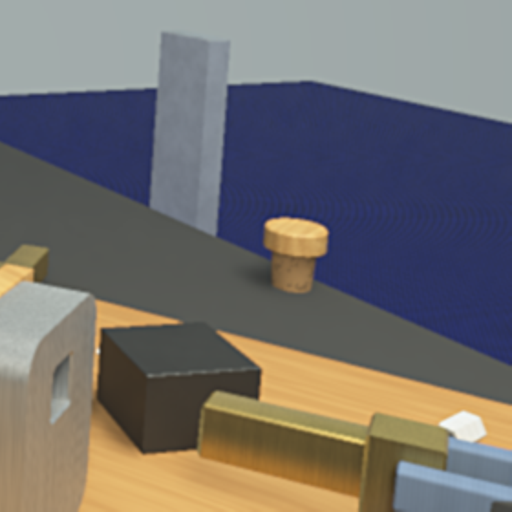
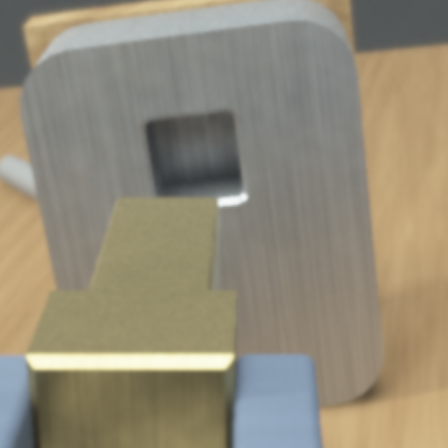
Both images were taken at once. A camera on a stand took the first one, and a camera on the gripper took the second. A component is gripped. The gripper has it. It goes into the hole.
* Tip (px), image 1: (204, 422)
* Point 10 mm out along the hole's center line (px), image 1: (93, 394)
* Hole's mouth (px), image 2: (194, 160)
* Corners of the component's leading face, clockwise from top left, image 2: (122, 201), (213, 201), (214, 285), (126, 285)
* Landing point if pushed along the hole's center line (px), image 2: (183, 159)
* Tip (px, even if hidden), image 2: (169, 244)
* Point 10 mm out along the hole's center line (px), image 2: (192, 177)

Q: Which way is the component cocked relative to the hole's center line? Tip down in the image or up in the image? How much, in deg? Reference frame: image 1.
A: 0°

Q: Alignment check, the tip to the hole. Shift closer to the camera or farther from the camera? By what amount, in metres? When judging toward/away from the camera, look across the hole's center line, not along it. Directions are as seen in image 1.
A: 0.002 m farther

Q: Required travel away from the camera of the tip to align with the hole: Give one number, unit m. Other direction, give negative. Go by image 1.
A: +0.002
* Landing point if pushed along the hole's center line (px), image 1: (60, 387)
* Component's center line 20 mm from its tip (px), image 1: (276, 440)
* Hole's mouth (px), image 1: (62, 387)
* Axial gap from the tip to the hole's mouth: 0.044 m
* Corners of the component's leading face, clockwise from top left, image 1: (212, 393), (207, 438), (197, 453), (201, 405)
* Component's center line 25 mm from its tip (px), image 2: (157, 309)

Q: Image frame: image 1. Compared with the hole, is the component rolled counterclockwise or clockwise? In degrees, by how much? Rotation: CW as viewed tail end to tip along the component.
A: 7° clockwise

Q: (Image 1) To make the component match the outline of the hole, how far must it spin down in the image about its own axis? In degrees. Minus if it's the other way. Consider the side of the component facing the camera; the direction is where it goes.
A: +7

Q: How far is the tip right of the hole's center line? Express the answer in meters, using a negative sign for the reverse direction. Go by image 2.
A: -0.002
